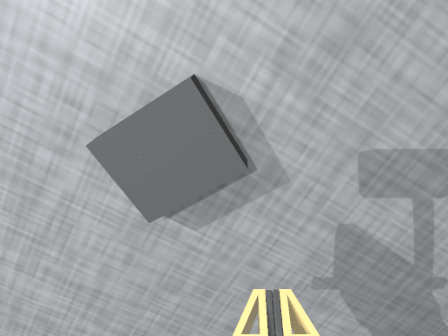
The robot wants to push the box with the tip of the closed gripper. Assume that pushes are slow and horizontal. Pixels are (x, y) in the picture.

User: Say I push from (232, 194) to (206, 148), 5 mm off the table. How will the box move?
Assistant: It slides, and turns counterclockwise by about 20° (seen from above).

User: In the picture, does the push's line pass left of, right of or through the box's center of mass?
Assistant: Right of it

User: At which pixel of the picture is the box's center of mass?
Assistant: (170, 153)

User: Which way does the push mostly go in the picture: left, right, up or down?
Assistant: up
